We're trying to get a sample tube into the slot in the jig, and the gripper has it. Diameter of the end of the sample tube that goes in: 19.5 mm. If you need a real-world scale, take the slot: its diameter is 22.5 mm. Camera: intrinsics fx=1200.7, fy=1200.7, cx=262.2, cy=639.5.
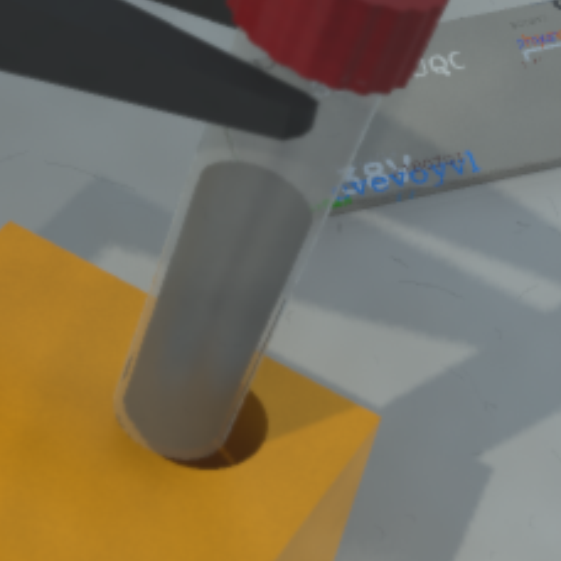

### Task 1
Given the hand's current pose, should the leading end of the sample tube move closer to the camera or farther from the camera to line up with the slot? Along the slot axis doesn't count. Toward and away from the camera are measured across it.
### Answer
farther

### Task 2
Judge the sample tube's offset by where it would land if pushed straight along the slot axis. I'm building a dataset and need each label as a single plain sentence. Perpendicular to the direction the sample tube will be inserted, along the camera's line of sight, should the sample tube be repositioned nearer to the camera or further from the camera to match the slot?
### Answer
It should be repositioned further from the camera.

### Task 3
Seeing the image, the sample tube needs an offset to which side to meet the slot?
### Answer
The right

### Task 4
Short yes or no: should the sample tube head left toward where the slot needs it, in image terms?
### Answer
No

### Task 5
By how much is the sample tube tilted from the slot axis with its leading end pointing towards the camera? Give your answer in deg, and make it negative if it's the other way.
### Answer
4

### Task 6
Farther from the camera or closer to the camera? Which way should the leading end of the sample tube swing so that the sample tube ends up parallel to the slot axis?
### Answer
farther
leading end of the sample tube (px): (169, 418)
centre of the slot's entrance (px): (202, 418)
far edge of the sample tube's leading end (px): (174, 382)
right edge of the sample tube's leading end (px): (220, 433)
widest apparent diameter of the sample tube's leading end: 108 px
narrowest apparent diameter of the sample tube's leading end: 73 px
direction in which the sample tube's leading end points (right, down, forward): [-0.33, 0.55, 0.77]
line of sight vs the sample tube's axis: 47°
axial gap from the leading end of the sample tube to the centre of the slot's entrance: 2 mm
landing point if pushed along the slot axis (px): (168, 428)
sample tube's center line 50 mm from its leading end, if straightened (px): (201, 154)
